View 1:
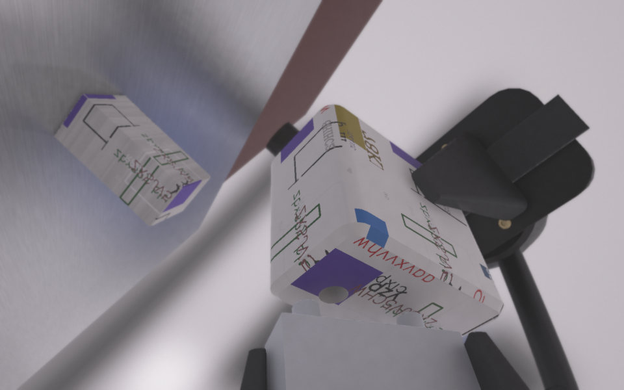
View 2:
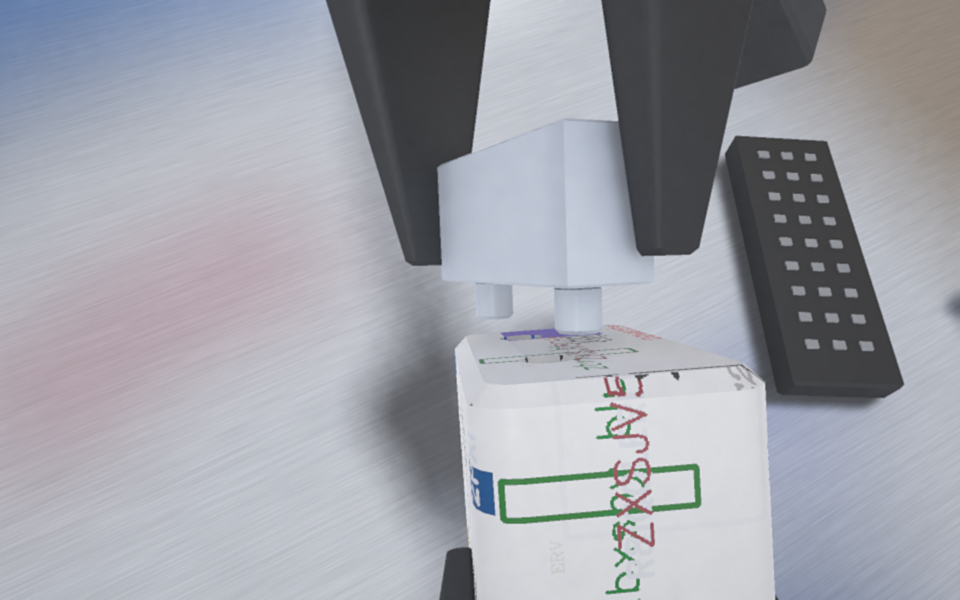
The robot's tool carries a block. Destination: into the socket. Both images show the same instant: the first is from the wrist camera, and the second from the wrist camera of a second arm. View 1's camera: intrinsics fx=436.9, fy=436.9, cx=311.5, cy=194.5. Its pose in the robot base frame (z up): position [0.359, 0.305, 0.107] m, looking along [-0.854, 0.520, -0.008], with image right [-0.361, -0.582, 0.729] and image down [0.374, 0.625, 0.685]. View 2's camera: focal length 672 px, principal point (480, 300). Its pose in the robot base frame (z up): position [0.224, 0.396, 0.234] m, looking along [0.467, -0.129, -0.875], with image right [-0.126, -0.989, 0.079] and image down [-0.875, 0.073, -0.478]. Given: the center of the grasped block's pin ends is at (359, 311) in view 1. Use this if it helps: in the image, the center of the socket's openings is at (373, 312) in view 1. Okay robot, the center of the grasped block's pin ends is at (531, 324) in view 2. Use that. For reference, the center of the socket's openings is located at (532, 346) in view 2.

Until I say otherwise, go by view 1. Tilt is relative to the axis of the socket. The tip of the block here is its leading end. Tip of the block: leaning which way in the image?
Left

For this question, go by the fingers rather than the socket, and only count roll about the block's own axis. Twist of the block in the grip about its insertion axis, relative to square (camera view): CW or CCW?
CW

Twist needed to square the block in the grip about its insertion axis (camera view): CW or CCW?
CCW

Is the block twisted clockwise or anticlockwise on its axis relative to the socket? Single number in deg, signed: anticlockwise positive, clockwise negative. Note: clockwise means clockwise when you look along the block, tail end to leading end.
+20

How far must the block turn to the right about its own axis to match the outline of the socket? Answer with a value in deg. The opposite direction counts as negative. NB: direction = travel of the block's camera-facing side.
+20

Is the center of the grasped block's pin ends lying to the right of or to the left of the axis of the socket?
left

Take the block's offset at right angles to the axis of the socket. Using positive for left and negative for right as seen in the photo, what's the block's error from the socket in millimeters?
+3.6 mm

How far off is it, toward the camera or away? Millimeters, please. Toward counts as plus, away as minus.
+6.1 mm
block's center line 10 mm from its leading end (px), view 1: (366, 348)
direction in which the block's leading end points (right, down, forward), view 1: [-0.10, -0.66, 0.74]
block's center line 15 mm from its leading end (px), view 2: (529, 233)
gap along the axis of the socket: 0.28 cm
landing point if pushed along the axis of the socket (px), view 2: (533, 341)
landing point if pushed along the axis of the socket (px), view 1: (357, 302)

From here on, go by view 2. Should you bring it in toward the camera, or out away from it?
In toward the camera

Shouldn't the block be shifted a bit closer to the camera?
Yes
